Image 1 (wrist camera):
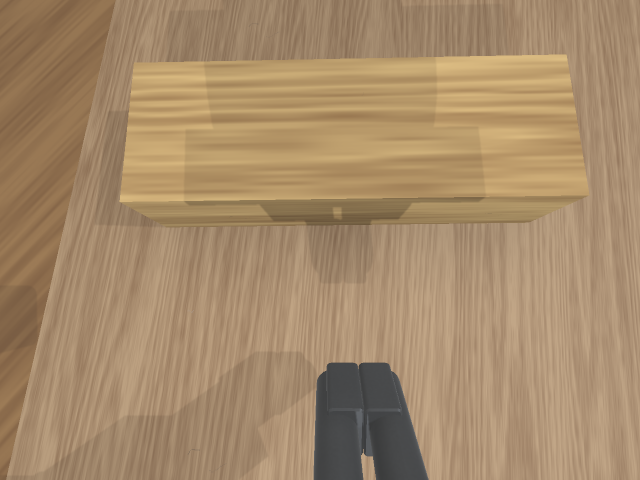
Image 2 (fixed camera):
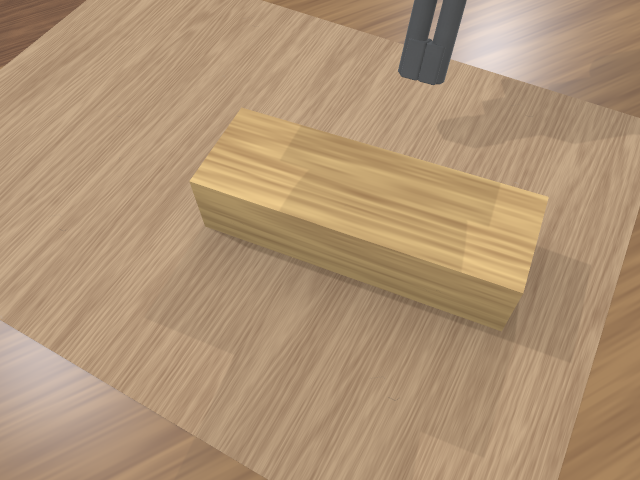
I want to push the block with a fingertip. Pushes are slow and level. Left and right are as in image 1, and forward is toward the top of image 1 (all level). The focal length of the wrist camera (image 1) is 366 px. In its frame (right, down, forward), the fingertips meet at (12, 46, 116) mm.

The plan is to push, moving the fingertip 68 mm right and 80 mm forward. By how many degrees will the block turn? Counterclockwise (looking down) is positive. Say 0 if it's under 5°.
15

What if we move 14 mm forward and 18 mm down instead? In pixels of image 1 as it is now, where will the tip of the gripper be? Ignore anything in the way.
(352, 333)

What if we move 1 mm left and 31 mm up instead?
(363, 408)

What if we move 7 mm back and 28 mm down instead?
(351, 390)

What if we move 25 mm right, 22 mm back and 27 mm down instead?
(419, 433)
